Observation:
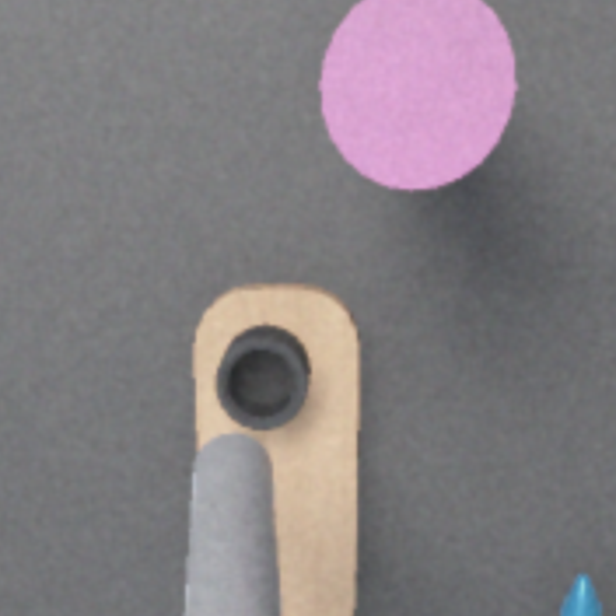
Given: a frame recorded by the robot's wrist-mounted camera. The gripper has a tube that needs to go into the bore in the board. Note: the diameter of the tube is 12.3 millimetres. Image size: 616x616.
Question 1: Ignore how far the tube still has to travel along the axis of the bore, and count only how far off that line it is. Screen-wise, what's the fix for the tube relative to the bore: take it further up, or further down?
Take it further up on the screen.
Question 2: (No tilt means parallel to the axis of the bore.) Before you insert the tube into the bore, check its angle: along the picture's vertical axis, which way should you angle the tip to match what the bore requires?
Down
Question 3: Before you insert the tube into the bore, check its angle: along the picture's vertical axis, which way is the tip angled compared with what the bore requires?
Up
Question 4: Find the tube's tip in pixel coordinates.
(233, 471)
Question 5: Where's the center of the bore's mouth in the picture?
(261, 385)
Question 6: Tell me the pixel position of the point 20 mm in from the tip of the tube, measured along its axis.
(233, 522)
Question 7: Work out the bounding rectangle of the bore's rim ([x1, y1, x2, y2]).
[227, 350, 294, 418]
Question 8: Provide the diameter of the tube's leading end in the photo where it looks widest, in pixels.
80
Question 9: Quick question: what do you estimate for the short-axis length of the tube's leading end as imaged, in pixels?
75
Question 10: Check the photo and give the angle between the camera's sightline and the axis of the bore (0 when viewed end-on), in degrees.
14
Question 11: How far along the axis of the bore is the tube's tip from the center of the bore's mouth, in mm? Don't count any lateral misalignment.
Unclear when looking along the axis: roughly 25 to 54 mm. A look from the side would settle it.
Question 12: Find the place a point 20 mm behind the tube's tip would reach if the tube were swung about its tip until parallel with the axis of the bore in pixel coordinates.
(220, 510)
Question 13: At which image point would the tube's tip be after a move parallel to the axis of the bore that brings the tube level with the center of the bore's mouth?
(258, 394)
